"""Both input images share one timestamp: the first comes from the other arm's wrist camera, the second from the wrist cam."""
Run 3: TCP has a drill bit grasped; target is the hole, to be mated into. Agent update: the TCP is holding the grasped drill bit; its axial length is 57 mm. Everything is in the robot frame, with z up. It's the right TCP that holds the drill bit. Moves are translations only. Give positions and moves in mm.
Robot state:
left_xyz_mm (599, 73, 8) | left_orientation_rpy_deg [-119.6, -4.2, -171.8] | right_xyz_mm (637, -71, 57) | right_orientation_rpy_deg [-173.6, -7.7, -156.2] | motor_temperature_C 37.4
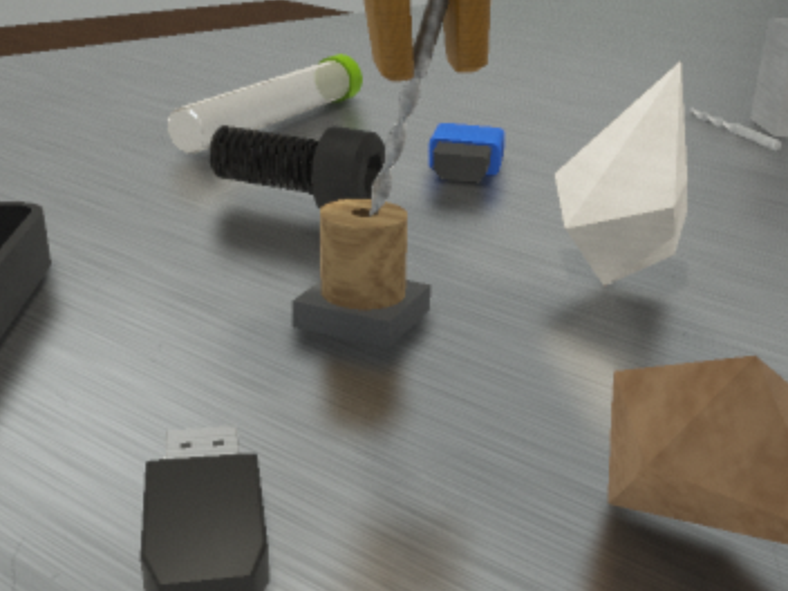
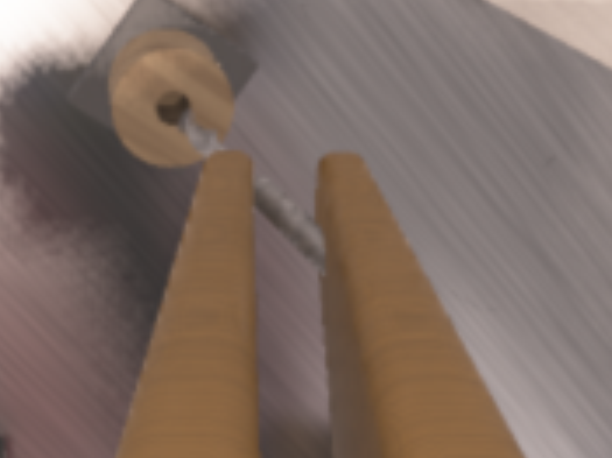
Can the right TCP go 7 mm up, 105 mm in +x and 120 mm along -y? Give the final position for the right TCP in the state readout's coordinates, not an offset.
(742, -191, 64)
